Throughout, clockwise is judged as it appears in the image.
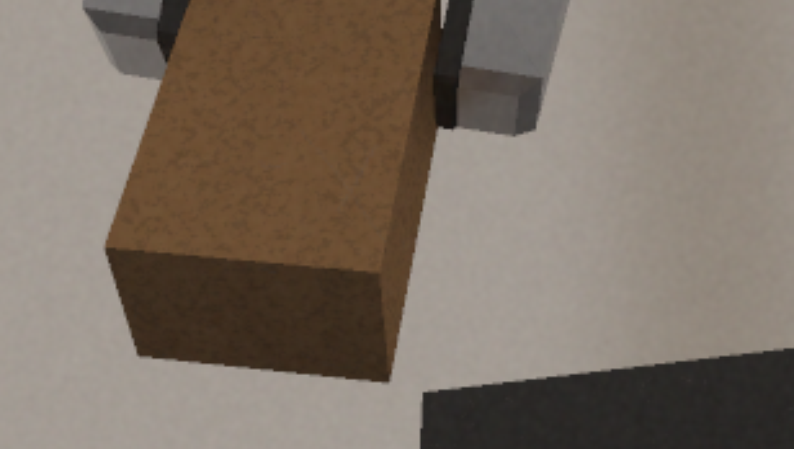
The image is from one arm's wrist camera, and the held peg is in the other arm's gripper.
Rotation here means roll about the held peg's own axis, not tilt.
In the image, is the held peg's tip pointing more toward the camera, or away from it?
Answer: Toward
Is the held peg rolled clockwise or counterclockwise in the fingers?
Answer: Counterclockwise
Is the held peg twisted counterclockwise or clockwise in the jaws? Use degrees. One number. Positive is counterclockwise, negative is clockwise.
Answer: 5
